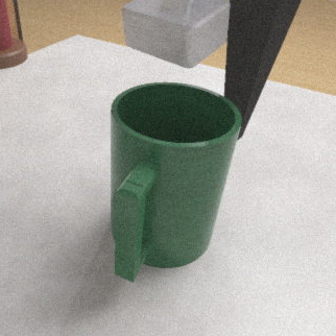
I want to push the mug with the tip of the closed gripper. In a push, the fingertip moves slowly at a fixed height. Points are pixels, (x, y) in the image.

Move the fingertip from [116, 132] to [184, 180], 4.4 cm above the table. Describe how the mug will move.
It slides, and turns clockwise by about 20° (seen from above).
